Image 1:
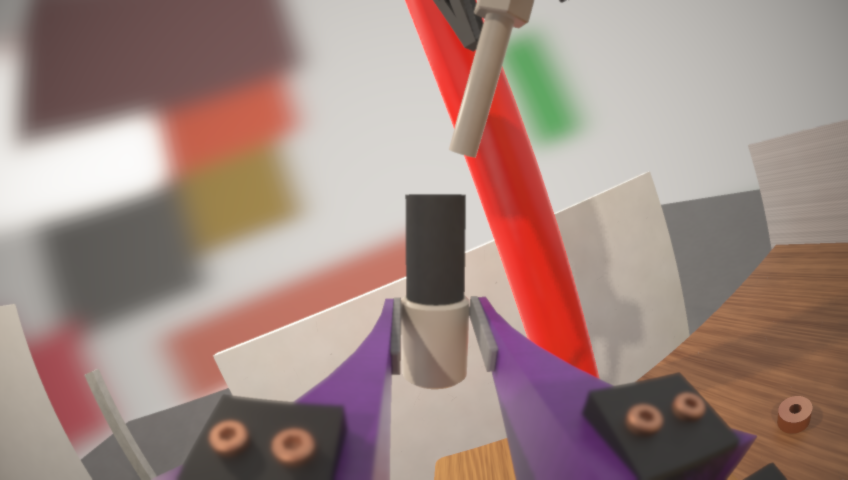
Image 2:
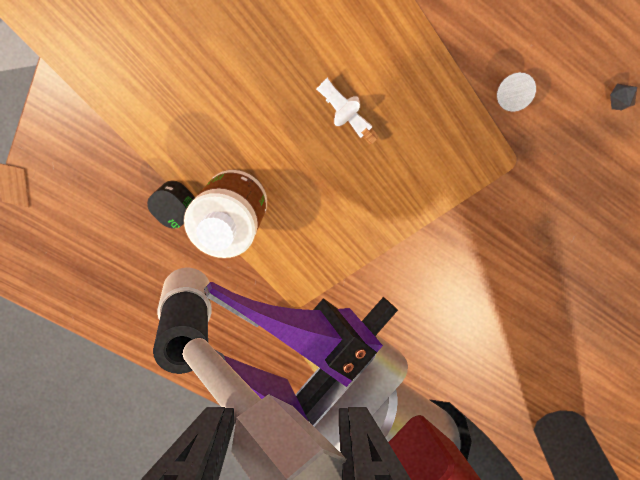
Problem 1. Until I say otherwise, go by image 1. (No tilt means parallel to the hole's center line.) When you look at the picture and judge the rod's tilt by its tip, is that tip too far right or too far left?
The tip is too far left.
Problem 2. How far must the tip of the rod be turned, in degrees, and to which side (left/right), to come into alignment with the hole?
15.7 degrees, right
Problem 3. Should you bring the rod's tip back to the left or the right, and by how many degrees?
The right, 15.7°
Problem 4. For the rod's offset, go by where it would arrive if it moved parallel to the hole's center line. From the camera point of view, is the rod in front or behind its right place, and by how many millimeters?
Behind, 1 mm
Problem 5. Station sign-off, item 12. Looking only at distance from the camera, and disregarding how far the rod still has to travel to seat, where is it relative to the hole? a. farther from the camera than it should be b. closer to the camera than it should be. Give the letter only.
a
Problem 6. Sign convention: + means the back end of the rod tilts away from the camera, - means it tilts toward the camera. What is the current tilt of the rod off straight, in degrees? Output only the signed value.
-14.4
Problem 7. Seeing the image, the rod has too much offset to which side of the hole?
The right
